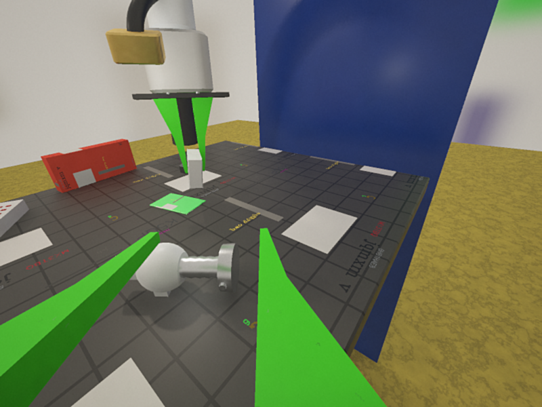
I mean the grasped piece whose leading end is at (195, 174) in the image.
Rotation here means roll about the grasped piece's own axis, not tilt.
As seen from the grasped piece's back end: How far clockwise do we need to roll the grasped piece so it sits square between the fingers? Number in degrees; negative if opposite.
+5.6
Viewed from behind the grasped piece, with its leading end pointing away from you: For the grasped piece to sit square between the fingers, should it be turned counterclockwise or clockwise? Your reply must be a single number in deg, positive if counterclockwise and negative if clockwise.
-5.6
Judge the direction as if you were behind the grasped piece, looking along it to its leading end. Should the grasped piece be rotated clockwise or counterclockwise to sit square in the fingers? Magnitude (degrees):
Clockwise, 5.6°
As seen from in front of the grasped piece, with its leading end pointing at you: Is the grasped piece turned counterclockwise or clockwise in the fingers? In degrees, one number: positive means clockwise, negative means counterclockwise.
+5.6
